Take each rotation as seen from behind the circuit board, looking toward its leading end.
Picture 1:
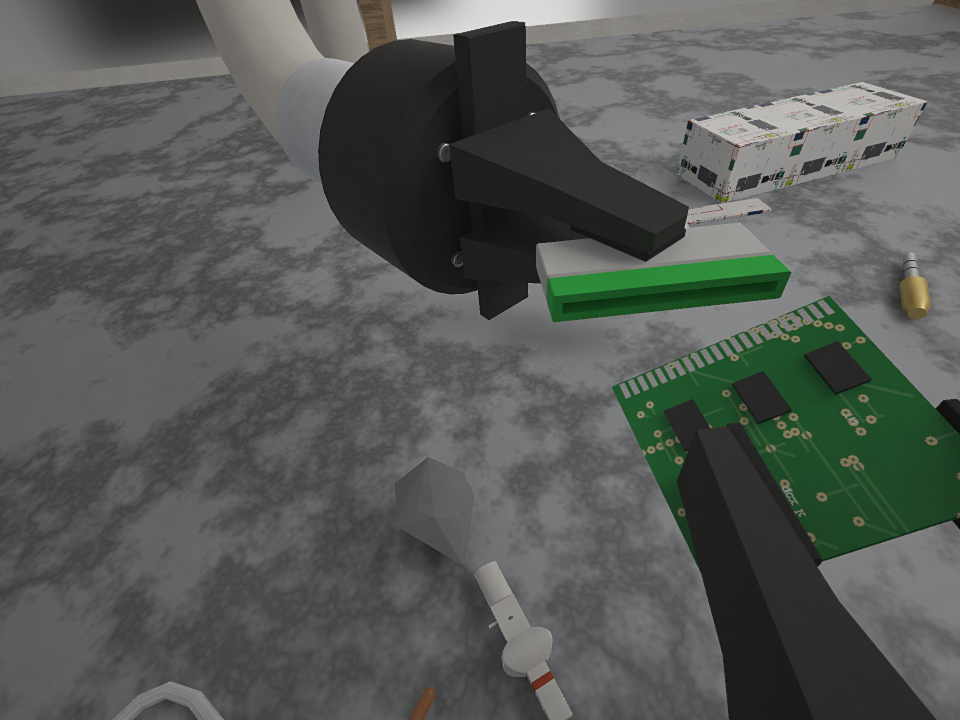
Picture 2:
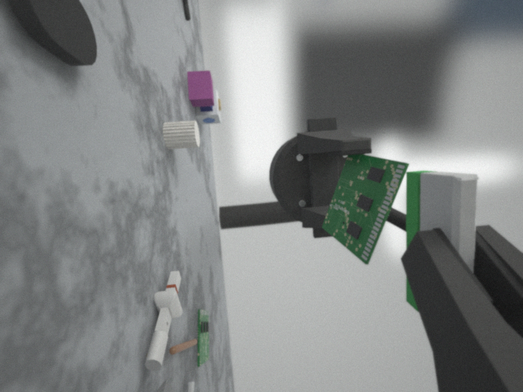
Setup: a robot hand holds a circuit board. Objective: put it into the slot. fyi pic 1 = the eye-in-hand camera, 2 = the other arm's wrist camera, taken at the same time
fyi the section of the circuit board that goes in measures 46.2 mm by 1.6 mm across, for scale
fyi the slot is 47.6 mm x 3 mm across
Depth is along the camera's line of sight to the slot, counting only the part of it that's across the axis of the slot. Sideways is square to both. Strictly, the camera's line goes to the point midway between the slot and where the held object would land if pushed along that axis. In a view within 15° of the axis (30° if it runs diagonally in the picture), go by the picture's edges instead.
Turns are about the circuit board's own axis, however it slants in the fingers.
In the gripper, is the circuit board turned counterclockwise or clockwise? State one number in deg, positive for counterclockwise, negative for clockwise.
19.8
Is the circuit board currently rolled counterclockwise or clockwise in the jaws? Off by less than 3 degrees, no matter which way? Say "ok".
counterclockwise
